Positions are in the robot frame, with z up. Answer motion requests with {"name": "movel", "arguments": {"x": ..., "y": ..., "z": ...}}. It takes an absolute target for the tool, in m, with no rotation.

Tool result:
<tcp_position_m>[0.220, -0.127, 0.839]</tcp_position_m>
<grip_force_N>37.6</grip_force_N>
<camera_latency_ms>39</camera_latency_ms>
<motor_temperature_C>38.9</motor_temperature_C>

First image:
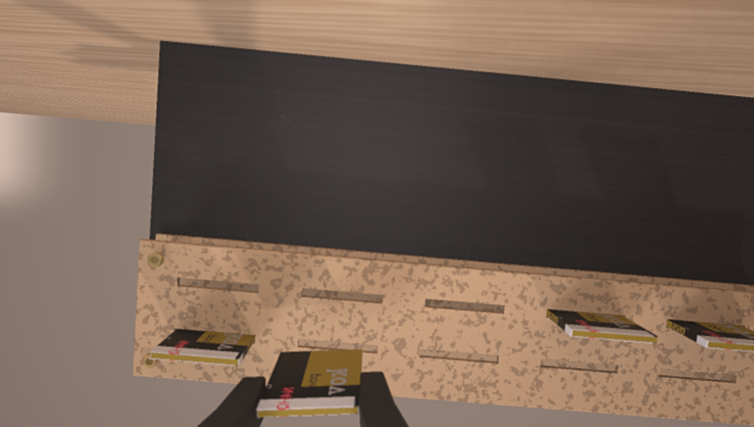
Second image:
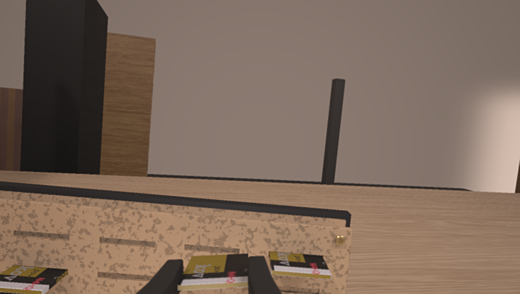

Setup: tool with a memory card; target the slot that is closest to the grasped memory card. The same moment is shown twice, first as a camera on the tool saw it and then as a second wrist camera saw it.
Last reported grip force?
37.6 N
